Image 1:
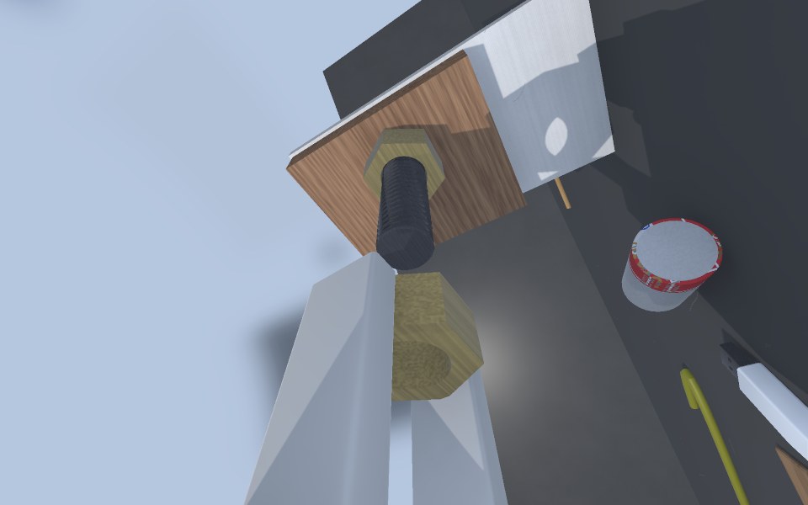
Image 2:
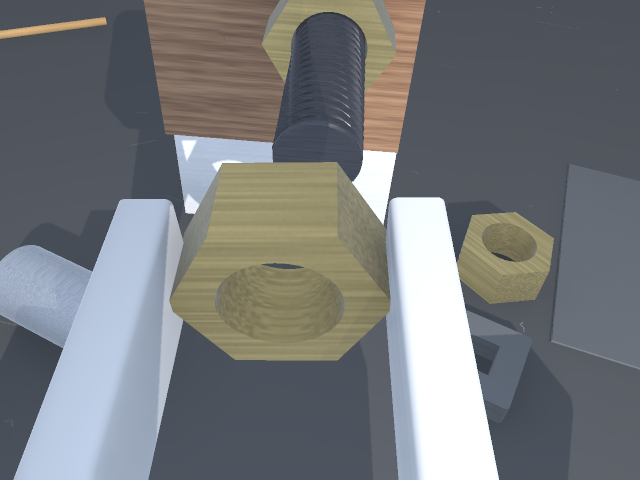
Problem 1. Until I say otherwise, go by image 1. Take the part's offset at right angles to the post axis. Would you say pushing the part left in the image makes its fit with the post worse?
No

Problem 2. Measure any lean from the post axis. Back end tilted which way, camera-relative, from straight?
Toward the camera.

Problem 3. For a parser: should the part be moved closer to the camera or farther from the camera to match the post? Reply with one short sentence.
It should be moved closer to the camera.

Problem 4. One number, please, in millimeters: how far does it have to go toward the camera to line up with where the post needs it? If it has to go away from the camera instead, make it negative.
+4.5 mm
